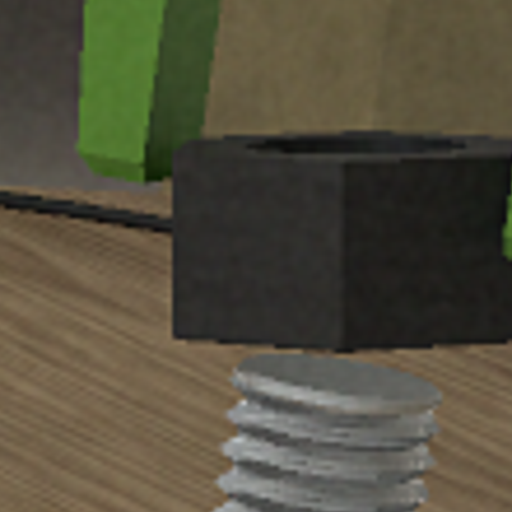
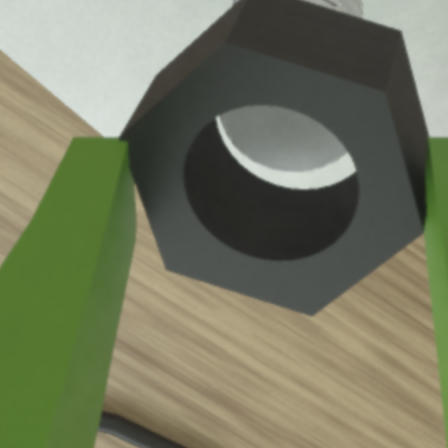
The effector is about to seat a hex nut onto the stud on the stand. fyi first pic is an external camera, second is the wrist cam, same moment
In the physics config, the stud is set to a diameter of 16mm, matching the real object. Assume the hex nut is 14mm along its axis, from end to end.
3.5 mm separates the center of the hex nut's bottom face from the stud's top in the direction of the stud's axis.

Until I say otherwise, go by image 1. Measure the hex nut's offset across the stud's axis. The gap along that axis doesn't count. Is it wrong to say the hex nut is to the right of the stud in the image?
No
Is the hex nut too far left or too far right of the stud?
right
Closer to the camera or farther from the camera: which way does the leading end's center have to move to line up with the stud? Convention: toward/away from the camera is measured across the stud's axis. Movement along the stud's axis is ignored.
Closer
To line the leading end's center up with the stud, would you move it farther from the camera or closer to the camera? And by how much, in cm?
0.09 cm closer
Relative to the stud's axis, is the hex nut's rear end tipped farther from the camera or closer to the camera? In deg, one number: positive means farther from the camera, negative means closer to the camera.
3
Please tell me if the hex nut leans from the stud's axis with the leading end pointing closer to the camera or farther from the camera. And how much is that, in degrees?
3° closer
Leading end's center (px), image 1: [356, 329]
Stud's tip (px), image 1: [339, 376]
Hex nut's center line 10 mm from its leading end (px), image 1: [356, 194]
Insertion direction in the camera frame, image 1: [-0.14, 0.97, 0.19]
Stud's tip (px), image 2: [293, 110]
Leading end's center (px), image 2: [296, 117]
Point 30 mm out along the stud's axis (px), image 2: [286, 277]
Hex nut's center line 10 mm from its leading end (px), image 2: [277, 166]
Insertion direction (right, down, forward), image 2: [0.00, -0.45, 0.90]
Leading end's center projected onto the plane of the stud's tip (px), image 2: [296, 101]
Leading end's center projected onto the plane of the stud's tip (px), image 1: [349, 375]
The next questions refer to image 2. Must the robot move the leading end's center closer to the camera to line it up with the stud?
No
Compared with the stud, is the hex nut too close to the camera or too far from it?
Too close
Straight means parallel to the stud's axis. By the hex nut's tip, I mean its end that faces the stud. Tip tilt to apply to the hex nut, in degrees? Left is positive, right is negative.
+9°
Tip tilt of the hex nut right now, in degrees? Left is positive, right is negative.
-9°
